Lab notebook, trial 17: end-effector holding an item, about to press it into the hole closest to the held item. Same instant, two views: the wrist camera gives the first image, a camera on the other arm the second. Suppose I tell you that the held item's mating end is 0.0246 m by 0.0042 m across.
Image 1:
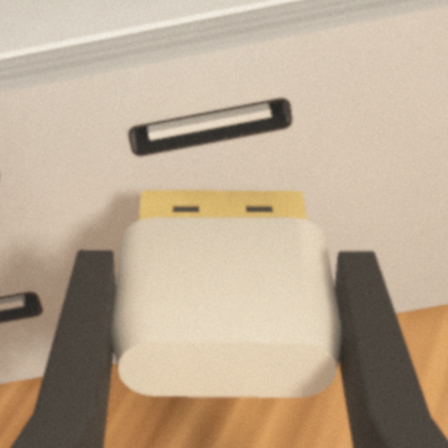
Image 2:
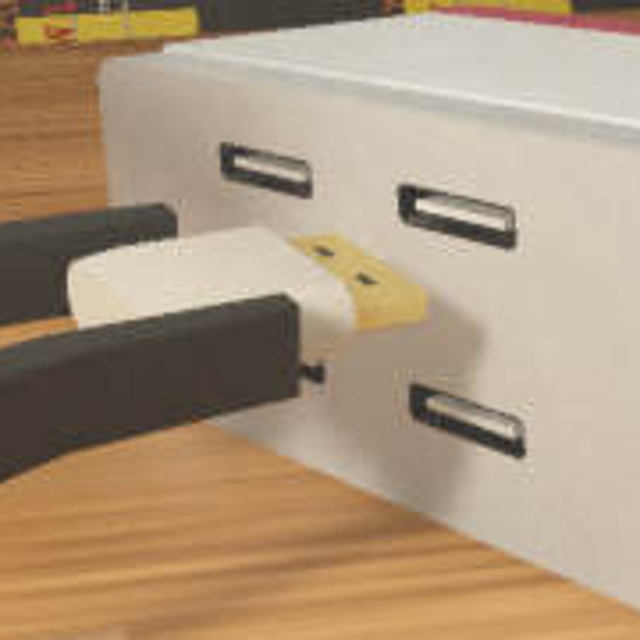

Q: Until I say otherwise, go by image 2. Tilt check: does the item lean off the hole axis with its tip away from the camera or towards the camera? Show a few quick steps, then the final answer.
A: If it were straight, the item would be seen about 57° from end-on
It's seen about 62° from end-on
Its back end leans 62 - 57 = 5° away from the camera, so its tip points towards the camera
Final answer: towards
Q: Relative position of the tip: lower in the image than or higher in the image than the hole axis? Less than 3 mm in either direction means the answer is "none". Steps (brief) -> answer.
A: Tip at (379, 274), hole at (455, 215)
Gap along the axis ≈ 12.4 mm
Pushed straight in, it lands at (455, 257)
Its miss has a component of 41.1 px down in the image
Scale that way ≈ 7.43 px/mm
Offset = 41.1 / 7.43 = 5.5 mm
Final answer: lower
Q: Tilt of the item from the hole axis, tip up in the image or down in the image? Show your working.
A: Tip at (379, 274)
30 mm back along its center line: (164, 312)
If it were straight, that would be at (175, 319)
The difference has a component of 9.0 px up in the image
At about 8.22 px/mm, that's 9.0 / 8.22 = 1.1 mm
Its back end leans asin(1.1 / 30) = 2° that way, so its tip points down in the image
Final answer: down
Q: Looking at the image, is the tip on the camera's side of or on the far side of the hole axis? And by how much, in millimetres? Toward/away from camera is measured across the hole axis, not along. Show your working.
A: Image 2: tip at (379, 274), hole at (455, 215)
Image 1: tip at (221, 200), hole at (210, 127)
Let g be the gap along the axis, d the offset away from image 2's camera, and s the offset downward in image 2
s ≈ 5.5 mm
In image 2 it looks 11.2 mm out along the axis: 0.81 g + 0.58 d - 0.01 s = 11.2
In image 1 it looks -0.6 mm across the axis (right is positive): -0.97 d + 0.25 s = -0.6
Solving: g = 12.4 mm, d = 2.0 mm
Final answer: 2.0 mm to the far side
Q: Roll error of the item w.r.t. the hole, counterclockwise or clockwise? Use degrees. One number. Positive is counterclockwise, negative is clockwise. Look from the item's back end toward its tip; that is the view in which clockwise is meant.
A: -9
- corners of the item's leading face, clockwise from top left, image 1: (140, 189), (303, 189), (301, 212), (141, 212)
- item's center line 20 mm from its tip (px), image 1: (224, 283)
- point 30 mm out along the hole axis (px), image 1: (233, 237)
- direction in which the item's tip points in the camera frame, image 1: [0.04, -0.56, 0.83]
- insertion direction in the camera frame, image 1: [-0.05, -0.56, 0.83]
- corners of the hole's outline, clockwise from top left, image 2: (399, 185), (513, 211), (514, 248), (401, 219)
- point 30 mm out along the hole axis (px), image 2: (262, 255)
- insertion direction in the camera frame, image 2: [0.75, -0.19, 0.64]
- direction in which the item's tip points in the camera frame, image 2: [0.81, -0.16, 0.57]
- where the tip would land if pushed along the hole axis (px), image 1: (213, 158)
